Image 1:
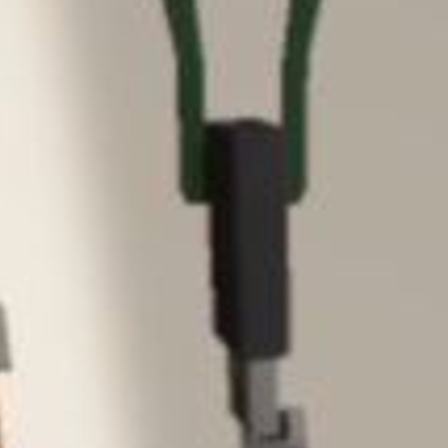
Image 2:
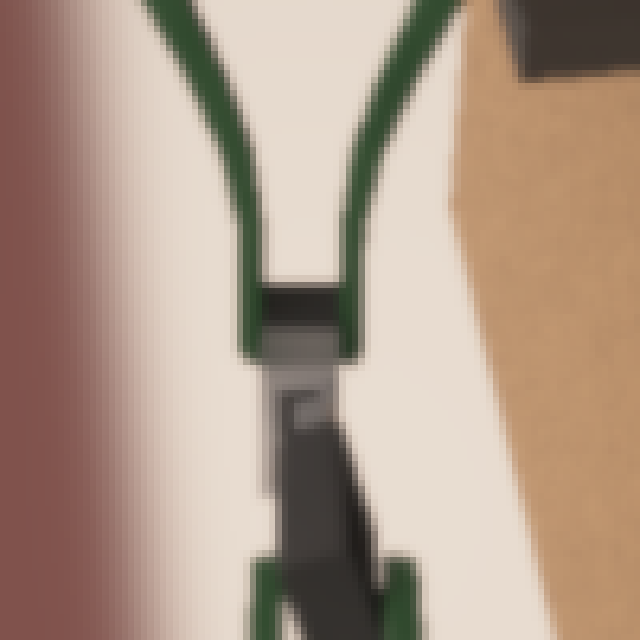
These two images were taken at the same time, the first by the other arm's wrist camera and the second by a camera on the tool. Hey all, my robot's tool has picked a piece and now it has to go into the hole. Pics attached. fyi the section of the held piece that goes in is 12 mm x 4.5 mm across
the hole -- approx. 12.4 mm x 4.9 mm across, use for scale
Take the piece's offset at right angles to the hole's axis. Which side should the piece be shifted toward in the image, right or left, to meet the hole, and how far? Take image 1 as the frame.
Right, 3.1 mm
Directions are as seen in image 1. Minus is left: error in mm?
-3.1 mm
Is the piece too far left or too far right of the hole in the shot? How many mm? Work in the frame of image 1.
Left, 3.1 mm
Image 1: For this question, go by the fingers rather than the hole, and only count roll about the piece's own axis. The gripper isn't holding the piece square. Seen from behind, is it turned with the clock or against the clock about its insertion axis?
It's turned against the clock.
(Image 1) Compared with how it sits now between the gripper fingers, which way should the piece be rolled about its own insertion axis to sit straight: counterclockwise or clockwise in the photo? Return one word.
clockwise
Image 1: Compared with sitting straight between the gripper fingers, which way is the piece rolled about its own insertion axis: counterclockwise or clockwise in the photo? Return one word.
counterclockwise
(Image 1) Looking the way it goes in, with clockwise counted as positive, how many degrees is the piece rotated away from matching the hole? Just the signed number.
-17
